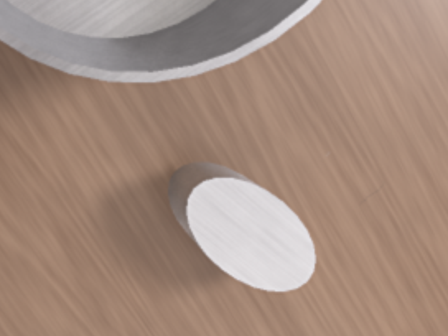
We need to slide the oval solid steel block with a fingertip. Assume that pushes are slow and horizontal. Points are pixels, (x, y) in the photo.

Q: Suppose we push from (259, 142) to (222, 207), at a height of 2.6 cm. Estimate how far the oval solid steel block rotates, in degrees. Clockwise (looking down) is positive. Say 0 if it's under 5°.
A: -31

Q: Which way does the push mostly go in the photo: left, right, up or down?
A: down
